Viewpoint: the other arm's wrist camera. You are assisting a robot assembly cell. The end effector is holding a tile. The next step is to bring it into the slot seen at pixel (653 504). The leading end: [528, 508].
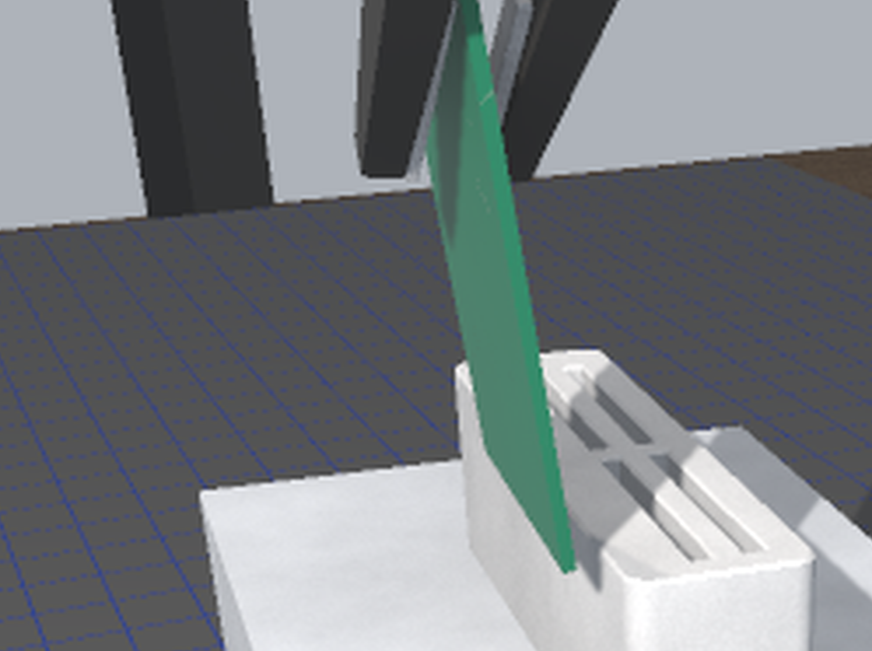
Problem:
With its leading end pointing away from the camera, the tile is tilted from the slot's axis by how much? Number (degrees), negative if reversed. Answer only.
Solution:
6.5
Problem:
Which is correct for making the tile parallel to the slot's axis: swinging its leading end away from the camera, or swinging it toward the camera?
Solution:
Toward
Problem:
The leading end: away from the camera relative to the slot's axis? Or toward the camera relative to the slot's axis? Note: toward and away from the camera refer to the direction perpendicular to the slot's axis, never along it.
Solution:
Toward
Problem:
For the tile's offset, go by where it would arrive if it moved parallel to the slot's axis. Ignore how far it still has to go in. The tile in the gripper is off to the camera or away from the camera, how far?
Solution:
To the camera, 6 mm.
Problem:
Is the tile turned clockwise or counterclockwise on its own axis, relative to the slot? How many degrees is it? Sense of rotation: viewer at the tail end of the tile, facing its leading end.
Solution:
0.0°
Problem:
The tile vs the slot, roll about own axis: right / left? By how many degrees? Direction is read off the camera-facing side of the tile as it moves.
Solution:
0.0°
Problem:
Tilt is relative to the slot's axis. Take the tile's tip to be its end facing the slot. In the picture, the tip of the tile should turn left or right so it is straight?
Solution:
left
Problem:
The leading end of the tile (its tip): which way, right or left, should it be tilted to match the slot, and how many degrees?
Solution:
Left, 6.2°
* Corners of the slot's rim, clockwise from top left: [600, 458], [619, 456], [713, 556], [692, 559]
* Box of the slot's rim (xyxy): [600, 456, 713, 559]
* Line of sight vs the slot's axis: 69.4°
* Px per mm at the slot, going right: 5.6
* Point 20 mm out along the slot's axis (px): [651, 392]
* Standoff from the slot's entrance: 2 mm
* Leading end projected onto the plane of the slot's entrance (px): [529, 520]
